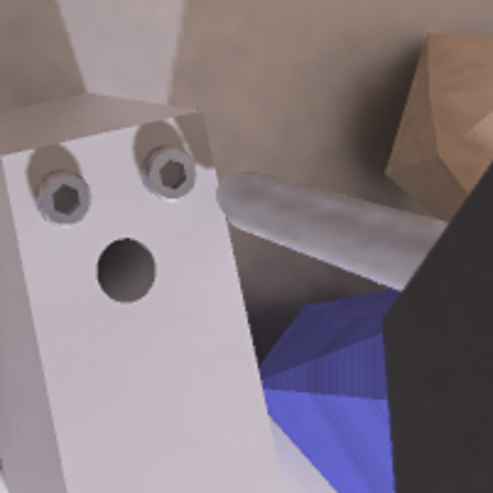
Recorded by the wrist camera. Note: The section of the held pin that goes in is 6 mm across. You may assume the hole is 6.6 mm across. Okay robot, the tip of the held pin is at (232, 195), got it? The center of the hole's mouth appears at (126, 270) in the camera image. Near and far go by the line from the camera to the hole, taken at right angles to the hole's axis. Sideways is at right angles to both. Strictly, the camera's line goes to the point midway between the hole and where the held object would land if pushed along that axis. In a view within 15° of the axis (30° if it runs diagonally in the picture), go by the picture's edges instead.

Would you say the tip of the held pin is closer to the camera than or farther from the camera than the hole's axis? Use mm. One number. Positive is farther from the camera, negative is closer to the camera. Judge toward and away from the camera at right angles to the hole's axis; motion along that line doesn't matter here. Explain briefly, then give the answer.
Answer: Leading end at (232, 195), hole at (126, 270)
Gap along the axis ≈ 2.5 mm
Pushed straight in, it lands at (222, 192)
Its miss has a component of 61.4 px farther from the camera
Scale that way ≈ 9.01 px/mm
Offset = 61.4 / 9.01 = 6.8 mm
Answer: +6.8

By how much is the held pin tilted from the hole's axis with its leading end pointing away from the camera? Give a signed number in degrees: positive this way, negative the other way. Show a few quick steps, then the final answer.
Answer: If it were straight, the held pin would be seen about 26° from end-on
It's seen about 28° from end-on
Its back end leans 28 - 26 = 2° farther from the camera, so its leading end points closer to the camera
Answer: -2

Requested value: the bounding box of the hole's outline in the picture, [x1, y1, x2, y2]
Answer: [96, 238, 155, 302]

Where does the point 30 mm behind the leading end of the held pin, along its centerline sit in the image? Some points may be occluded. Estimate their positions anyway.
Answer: (414, 254)
